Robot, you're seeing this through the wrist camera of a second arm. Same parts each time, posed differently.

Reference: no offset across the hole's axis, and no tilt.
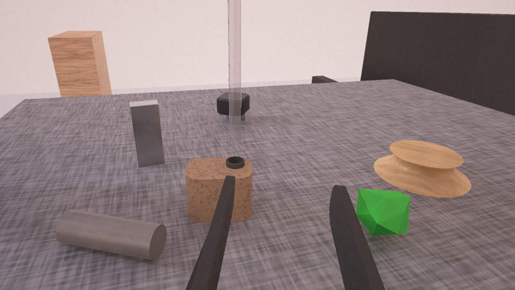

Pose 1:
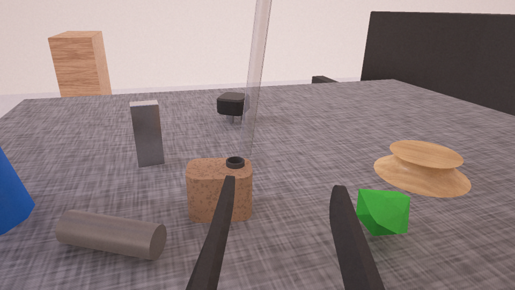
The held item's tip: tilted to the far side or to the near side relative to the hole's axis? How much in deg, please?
Far side, 3°
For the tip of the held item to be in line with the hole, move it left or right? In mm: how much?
Left, 6.7 mm
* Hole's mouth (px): [235, 160]
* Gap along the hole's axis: 17.5 mm

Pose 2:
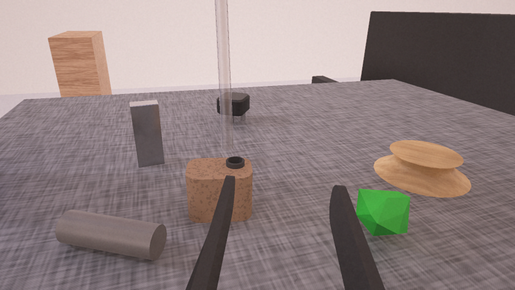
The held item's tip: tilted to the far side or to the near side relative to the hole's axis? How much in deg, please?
Near side, 7°
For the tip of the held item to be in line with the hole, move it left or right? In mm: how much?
Right, 5.7 mm
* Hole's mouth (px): [235, 160]
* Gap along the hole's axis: 12.5 mm

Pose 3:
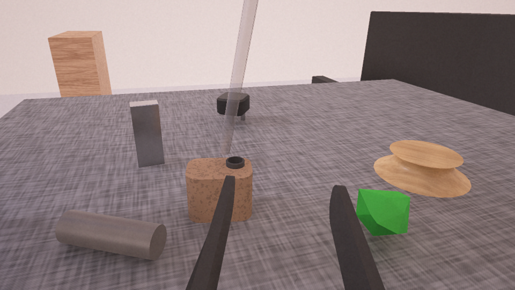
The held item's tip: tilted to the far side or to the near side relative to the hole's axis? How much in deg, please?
Far side, 14°
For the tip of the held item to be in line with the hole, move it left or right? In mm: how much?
Right, 8.6 mm
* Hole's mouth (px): [235, 160]
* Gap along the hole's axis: 2.8 mm

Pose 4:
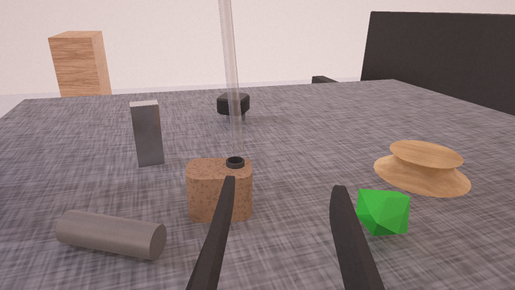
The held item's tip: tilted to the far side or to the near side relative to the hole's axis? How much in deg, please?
Near side, 6°
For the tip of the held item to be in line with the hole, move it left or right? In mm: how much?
Left, 2.8 mm
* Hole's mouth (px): [235, 160]
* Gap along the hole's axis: 8.2 mm
